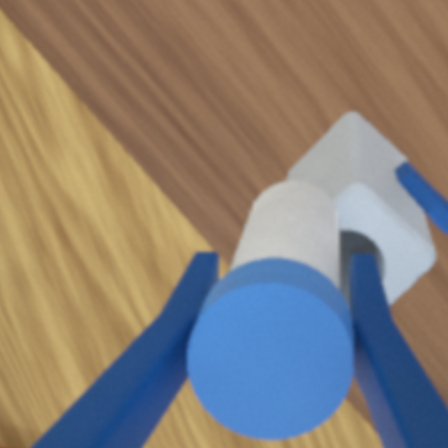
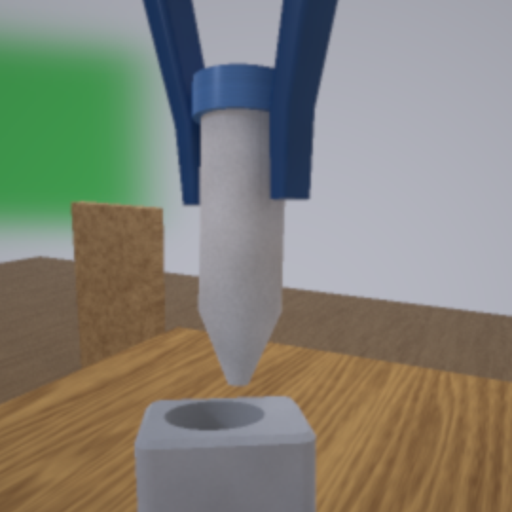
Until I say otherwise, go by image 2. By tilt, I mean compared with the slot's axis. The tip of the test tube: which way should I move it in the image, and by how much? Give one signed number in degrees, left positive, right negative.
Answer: -2.2°
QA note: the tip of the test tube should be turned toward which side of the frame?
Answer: Right
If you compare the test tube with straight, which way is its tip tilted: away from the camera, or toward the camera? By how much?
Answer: Toward the camera, 2.4 degrees
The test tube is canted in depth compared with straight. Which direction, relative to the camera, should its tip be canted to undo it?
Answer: Away from the camera
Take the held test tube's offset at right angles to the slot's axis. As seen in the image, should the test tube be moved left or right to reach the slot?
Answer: Left
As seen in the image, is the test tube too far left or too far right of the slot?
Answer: Too far right
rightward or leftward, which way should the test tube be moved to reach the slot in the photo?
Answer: leftward
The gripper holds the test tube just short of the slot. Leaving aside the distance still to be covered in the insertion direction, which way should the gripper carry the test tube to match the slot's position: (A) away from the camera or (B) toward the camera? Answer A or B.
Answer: B
